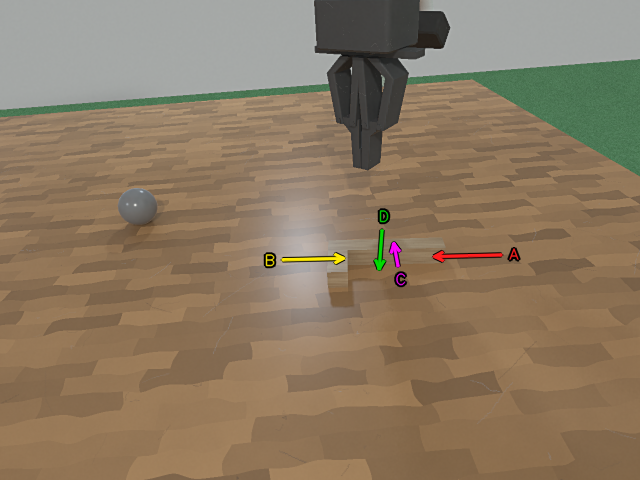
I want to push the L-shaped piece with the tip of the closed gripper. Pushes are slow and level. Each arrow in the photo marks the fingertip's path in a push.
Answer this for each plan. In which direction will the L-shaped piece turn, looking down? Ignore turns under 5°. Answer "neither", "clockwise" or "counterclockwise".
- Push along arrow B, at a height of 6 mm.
neither
